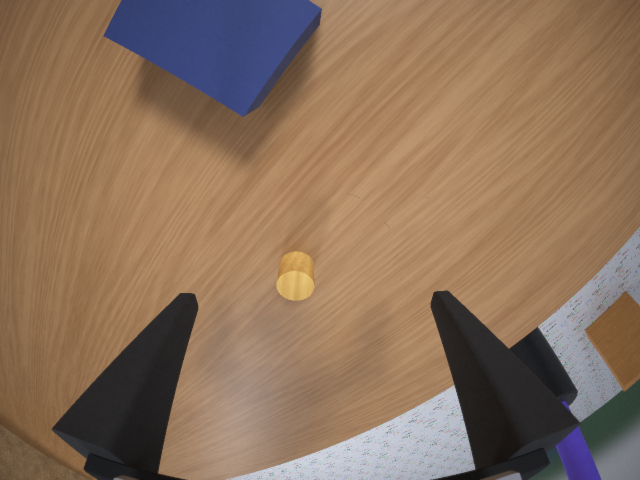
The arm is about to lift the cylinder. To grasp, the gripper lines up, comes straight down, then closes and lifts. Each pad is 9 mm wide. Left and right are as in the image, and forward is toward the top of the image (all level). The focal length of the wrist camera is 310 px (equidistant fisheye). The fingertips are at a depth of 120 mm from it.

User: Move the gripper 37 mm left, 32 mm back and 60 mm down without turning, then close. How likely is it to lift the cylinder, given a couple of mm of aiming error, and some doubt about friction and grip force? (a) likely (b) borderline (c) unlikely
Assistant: a

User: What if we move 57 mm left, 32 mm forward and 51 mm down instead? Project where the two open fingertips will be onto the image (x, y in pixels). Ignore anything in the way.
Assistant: [123, 188] and [296, 179]

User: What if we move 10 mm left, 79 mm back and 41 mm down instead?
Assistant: [229, 346] and [373, 347]

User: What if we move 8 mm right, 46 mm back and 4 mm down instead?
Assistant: [236, 361] and [423, 357]

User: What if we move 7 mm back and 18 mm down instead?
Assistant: [211, 286] and [417, 284]

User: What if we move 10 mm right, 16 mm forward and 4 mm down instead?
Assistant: [214, 263] and [458, 260]

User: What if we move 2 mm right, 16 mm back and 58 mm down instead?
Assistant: [234, 256] and [399, 255]

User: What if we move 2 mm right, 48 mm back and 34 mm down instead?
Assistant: [235, 323] and [400, 321]

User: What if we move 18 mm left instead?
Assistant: [159, 298] and [390, 300]
